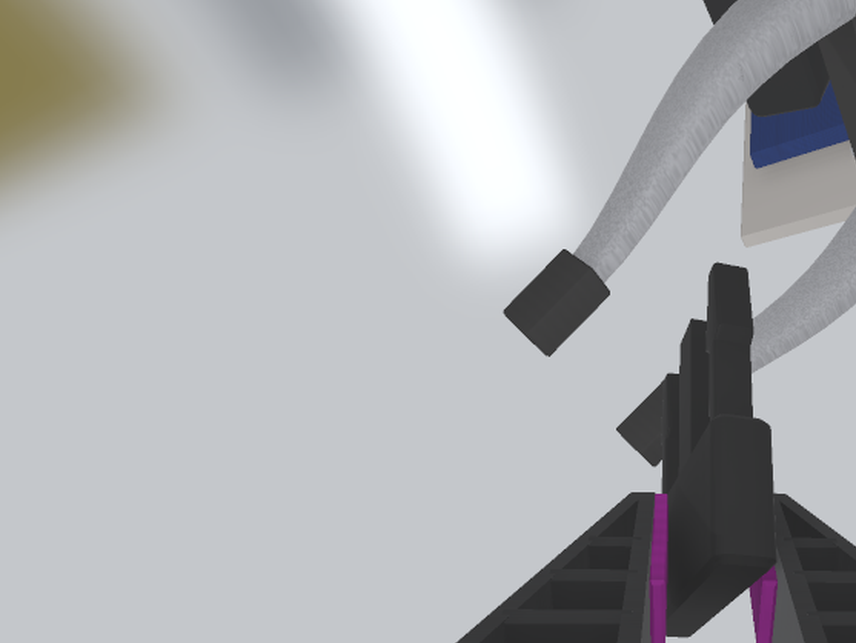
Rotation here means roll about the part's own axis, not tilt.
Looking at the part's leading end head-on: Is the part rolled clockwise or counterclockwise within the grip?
counterclockwise
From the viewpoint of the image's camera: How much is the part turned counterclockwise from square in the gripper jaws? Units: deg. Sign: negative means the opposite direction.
-14.3
